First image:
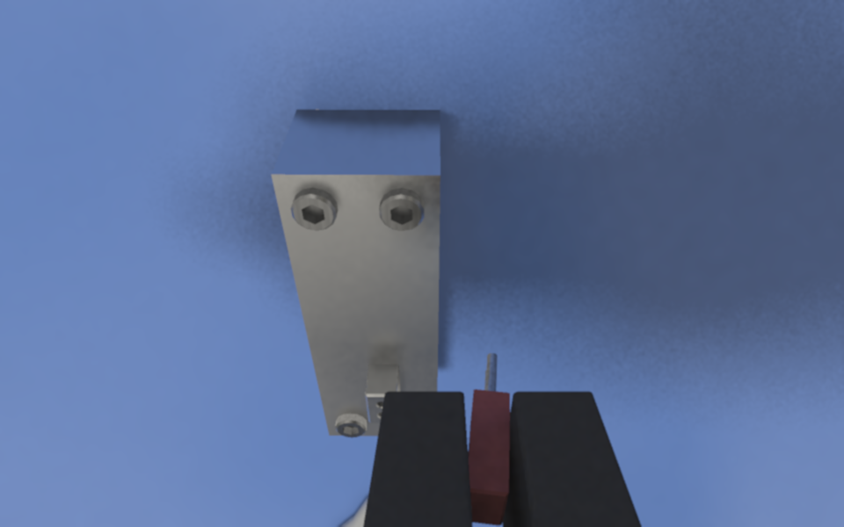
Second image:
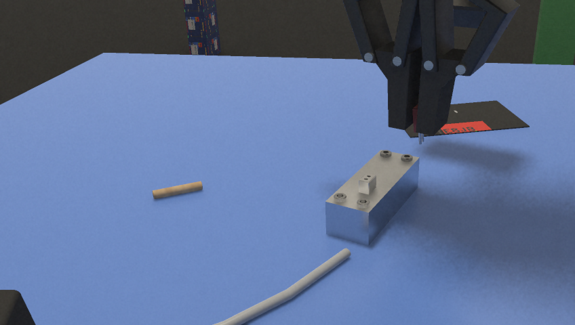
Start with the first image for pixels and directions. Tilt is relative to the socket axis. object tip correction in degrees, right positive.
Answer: -6

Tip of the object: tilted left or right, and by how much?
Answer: Right by 6°

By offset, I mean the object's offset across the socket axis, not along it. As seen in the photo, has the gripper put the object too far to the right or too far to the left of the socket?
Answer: It has put it too far to the right.

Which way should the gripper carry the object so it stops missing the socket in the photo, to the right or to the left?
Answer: It should carry it to the left.

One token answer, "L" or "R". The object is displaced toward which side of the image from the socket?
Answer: R

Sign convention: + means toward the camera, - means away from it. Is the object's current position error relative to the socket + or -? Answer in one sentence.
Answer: The error is +.

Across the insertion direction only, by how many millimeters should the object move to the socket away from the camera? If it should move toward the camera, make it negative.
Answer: +29 mm

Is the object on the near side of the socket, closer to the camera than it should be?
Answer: Yes
